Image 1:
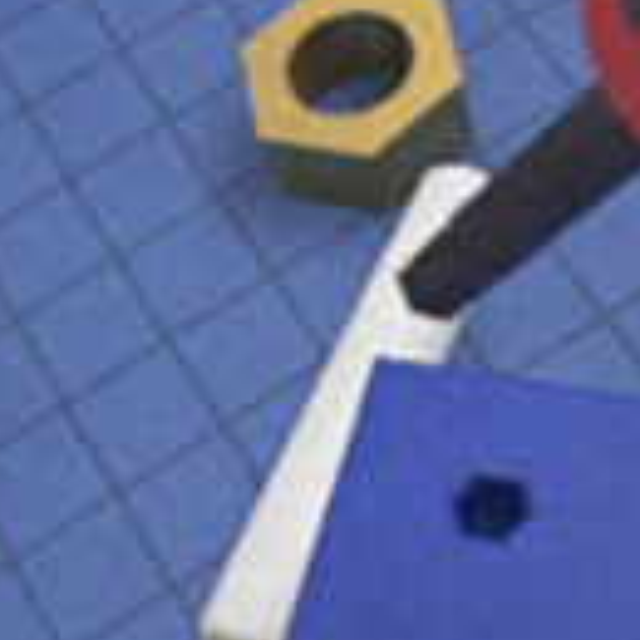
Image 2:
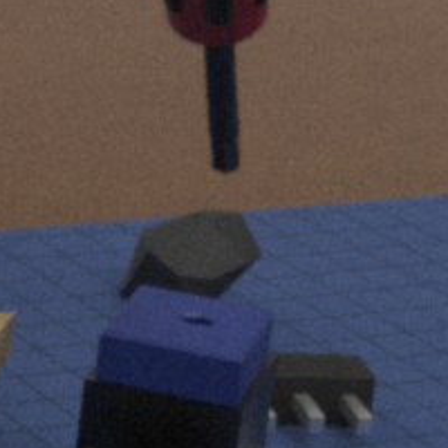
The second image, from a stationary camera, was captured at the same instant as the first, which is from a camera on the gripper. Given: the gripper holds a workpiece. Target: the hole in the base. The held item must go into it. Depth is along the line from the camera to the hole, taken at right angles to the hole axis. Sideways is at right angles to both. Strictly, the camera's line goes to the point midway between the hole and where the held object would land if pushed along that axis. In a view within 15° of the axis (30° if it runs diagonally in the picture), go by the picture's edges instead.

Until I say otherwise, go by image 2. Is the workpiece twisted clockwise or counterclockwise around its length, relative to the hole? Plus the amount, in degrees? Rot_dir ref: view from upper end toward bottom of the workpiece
Counterclockwise, 11°
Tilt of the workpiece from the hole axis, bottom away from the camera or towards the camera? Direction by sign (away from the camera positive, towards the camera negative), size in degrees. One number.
+33
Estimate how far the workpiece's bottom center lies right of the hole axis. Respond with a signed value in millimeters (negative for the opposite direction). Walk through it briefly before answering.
Bottom at (226, 164), hole at (197, 318)
Gap along the axis ≈ 33.5 mm
Pushed straight in, it lands at (204, 320)
Its miss has a component of 7.5 px right
Scale that way ≈ 4.89 px/mm
Offset = 7.5 / 4.89 = 1.5 mm
Answer: +1.5
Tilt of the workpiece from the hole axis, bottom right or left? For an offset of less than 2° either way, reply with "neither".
Right
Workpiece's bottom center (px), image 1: (430, 287)
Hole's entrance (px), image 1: (489, 504)
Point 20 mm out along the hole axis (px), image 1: (452, 393)
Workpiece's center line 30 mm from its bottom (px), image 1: (611, 133)
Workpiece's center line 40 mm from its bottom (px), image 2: (218, 28)
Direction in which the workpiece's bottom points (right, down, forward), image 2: [0.06, 0.71, 0.71]
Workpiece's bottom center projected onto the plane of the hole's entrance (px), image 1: (495, 488)
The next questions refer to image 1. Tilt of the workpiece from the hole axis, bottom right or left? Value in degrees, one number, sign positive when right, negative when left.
-27
